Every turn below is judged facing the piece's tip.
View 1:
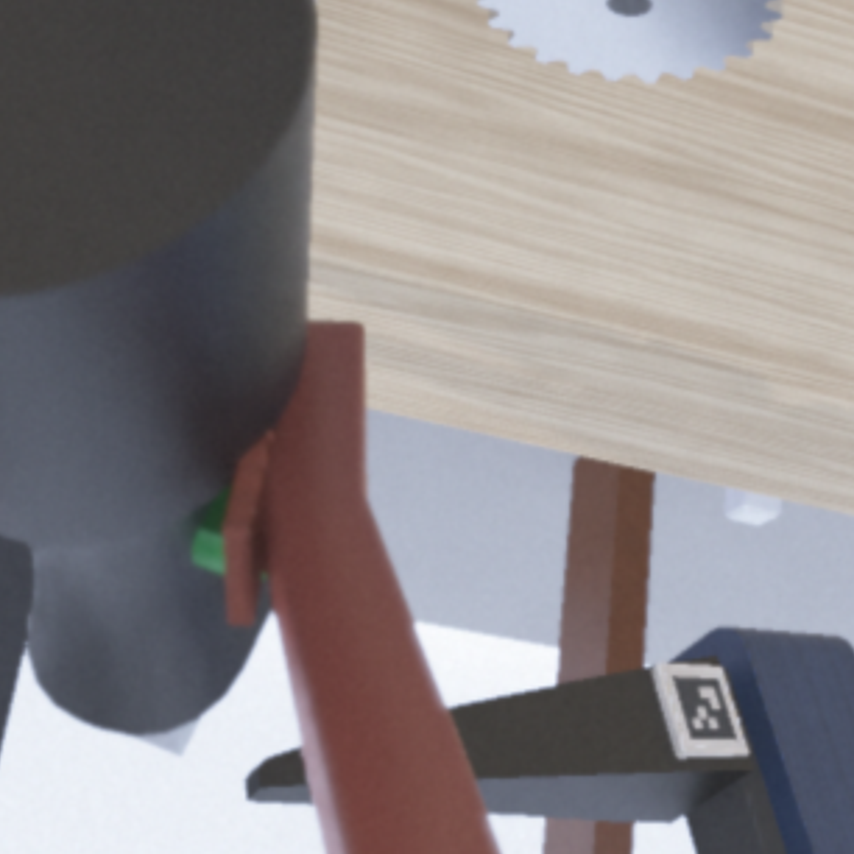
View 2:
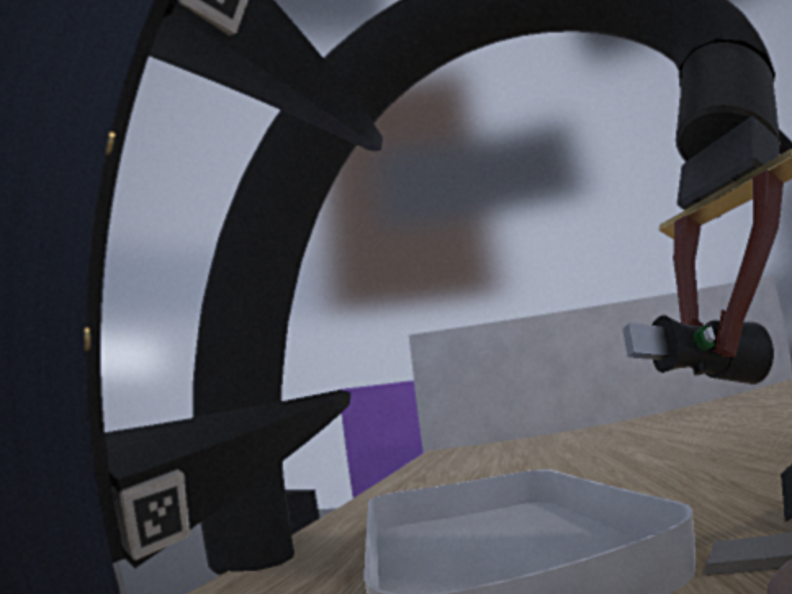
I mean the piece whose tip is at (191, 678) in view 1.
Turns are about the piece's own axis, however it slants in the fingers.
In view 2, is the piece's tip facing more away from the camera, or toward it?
Toward
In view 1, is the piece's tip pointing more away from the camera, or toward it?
Away
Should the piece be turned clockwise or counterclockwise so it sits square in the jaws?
Clockwise
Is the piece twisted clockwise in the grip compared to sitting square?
No
